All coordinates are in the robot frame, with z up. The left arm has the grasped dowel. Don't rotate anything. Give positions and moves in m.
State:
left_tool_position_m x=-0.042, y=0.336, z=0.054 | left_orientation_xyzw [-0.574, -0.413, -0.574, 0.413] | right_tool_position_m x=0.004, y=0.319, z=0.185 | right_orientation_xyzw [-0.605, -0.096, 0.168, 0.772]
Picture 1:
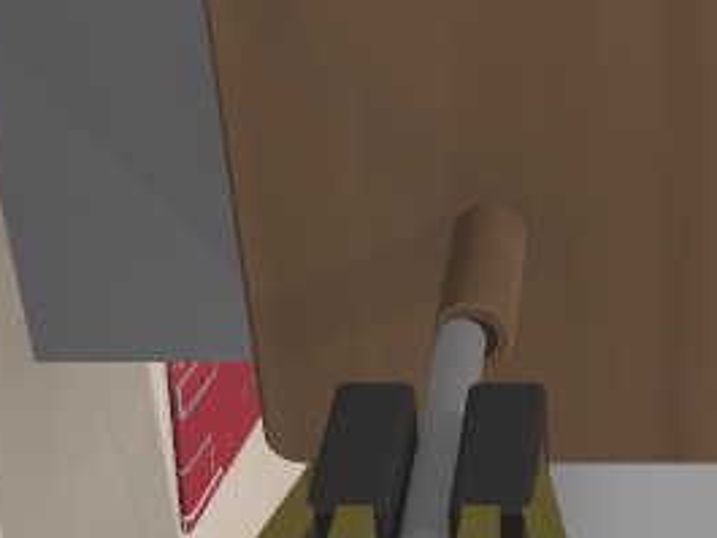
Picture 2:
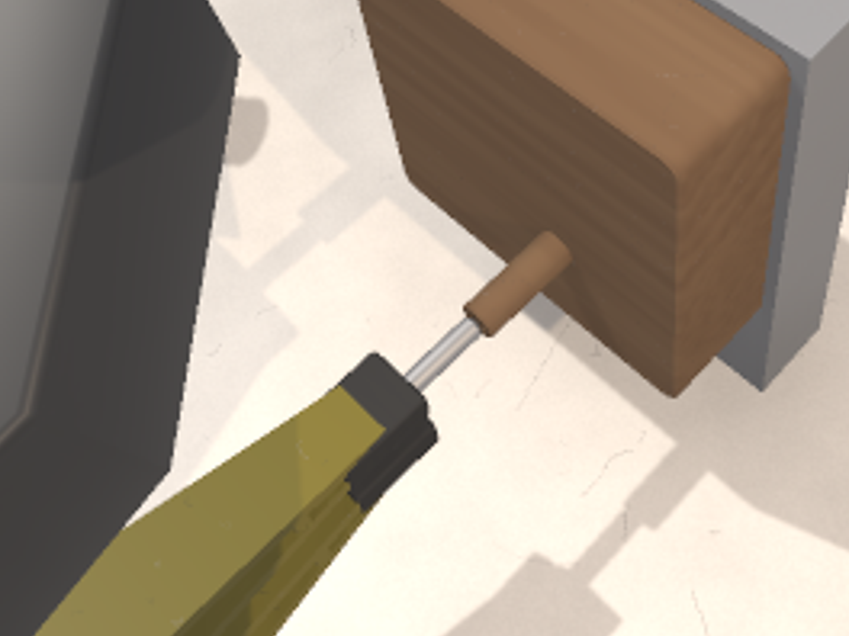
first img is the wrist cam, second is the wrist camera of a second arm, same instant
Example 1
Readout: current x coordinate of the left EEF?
-0.042
